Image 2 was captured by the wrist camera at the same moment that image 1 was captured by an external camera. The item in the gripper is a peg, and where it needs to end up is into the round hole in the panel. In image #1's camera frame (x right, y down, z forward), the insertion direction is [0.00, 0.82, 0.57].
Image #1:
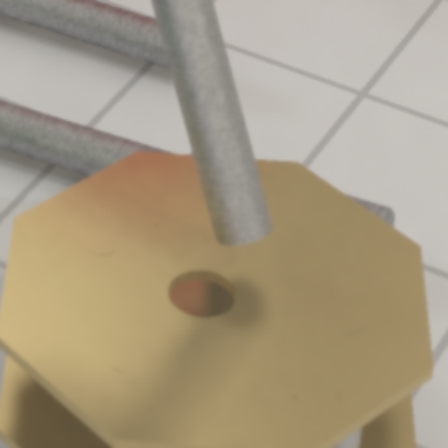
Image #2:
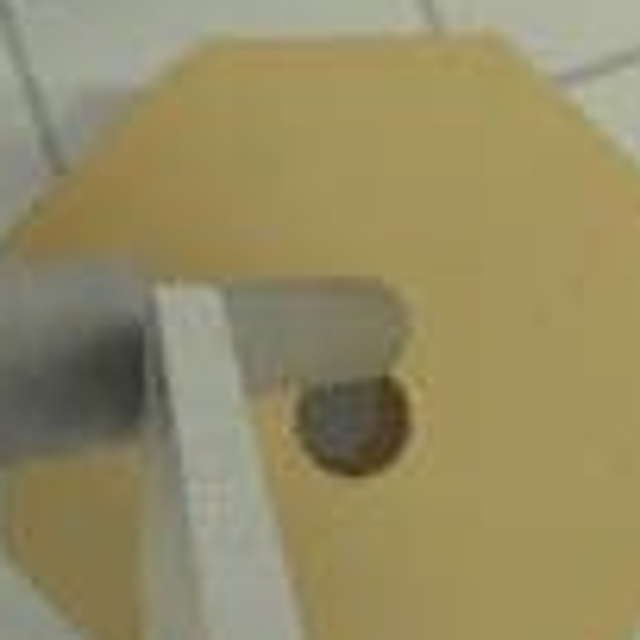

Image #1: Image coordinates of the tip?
(244,233)

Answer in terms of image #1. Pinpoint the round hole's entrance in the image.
(202,293)

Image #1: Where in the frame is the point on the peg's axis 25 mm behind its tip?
(192,41)

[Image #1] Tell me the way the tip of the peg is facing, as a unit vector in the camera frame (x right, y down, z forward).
[0.27, 0.94, 0.22]

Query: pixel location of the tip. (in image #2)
(360,327)

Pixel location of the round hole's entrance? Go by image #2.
(353,420)

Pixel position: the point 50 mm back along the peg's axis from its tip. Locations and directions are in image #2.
(52,358)

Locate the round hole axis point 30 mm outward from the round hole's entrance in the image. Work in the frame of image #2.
(422,456)

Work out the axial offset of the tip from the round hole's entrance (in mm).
5.8 mm

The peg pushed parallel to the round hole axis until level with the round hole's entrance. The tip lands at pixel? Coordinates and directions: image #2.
(349,324)

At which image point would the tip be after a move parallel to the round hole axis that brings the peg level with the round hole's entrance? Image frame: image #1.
(241,268)

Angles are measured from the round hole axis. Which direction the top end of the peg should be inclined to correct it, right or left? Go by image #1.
It should be inclined to the right.

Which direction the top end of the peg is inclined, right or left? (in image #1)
It is inclined to the left.

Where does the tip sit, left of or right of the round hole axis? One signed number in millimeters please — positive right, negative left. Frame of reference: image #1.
+4.4

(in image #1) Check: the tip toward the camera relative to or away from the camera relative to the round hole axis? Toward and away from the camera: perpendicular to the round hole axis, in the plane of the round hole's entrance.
Away

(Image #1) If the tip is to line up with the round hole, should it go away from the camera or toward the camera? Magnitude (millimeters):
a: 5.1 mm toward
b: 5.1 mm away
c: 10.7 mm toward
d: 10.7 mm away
a

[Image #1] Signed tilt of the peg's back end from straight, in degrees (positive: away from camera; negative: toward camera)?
+19°

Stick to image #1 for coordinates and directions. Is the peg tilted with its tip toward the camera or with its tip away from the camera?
It's tilted 19° with its tip toward the camera.
